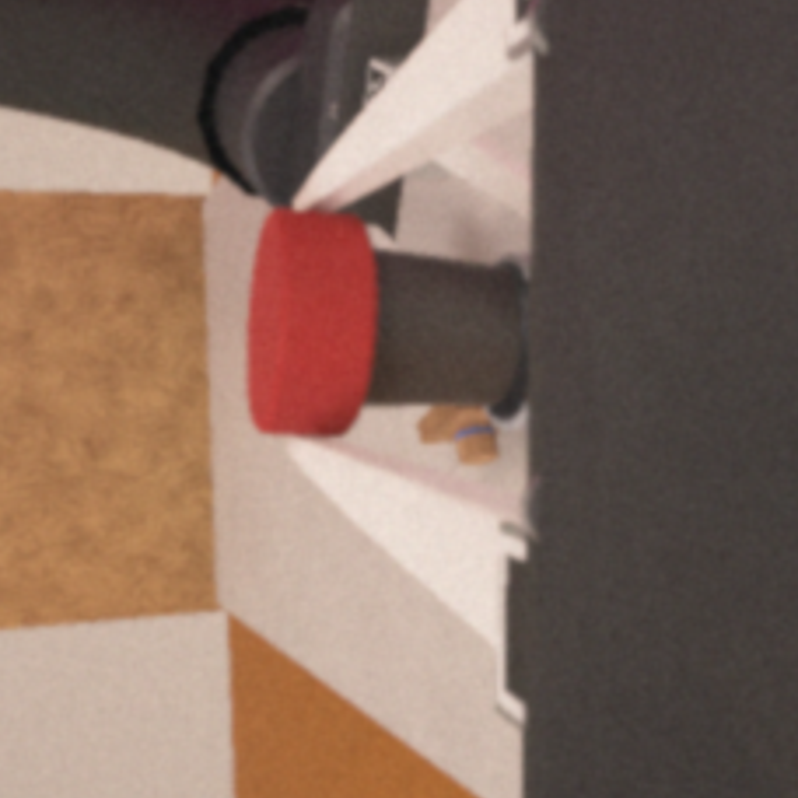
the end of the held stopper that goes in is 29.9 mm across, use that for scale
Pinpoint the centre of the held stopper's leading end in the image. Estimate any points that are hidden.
(492, 335)

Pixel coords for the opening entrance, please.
(503, 341)

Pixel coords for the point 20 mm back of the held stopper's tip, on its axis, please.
(393, 328)

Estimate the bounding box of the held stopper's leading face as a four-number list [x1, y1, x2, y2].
[467, 265, 521, 404]

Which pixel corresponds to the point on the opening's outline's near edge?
(537, 342)

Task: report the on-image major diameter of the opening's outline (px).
161

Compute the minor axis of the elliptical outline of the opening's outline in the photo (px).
62

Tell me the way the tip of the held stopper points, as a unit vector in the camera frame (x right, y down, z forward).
[0.98, 0.07, 0.18]

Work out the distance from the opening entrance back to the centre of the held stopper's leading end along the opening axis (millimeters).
1.4

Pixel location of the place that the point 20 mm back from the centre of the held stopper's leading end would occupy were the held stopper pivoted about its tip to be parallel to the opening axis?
(392, 331)

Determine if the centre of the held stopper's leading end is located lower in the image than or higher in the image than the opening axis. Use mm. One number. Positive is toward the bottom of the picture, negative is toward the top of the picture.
-1.1

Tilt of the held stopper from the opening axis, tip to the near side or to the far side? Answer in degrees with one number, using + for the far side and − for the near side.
+0.4
